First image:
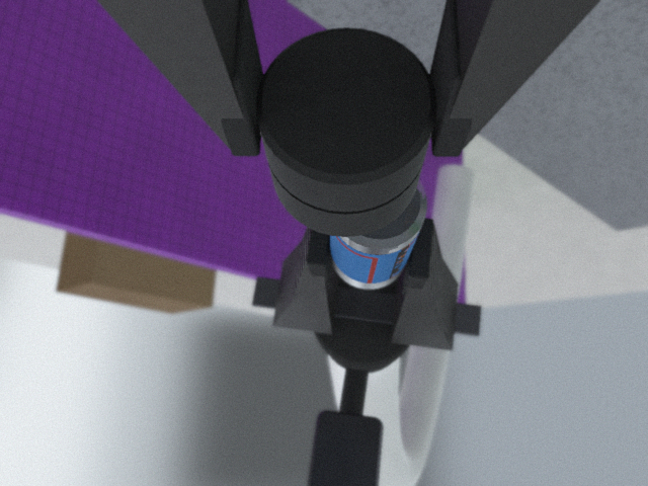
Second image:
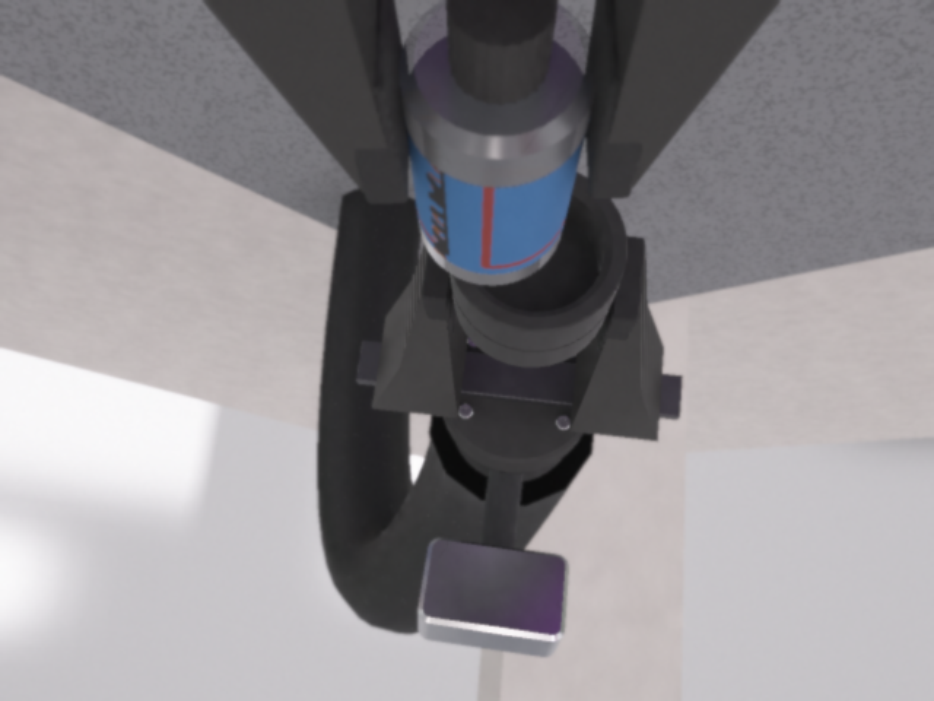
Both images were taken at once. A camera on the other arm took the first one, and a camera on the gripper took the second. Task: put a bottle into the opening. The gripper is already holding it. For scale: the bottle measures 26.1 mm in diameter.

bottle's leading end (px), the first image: [379, 199]
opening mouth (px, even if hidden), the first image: [345, 168]
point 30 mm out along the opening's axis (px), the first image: [345, 213]
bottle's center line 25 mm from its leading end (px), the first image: [373, 230]
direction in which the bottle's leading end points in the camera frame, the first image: [-0.01, -0.30, -0.95]
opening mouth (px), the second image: [537, 244]
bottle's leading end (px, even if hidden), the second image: [490, 222]
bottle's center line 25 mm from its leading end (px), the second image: [494, 155]
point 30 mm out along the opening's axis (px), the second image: [546, 177]
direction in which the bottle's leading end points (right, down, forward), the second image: [0.01, 0.28, 0.96]
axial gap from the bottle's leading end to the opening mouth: 14 mm
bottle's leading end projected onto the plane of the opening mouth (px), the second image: [490, 250]
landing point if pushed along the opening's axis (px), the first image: [382, 176]
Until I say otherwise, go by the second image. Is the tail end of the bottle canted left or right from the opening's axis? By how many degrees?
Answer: 1 deg right
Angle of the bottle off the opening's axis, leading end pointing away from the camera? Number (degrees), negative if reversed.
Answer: -1
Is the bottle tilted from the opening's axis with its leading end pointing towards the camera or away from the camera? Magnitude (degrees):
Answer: 1 deg towards
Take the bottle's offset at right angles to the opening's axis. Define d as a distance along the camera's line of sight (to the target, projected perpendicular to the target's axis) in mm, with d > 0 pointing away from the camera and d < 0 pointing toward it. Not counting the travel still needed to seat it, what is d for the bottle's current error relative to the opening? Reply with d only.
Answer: -2
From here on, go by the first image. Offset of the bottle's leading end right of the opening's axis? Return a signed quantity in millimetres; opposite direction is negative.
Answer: +9
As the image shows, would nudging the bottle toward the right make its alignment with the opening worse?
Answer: Yes
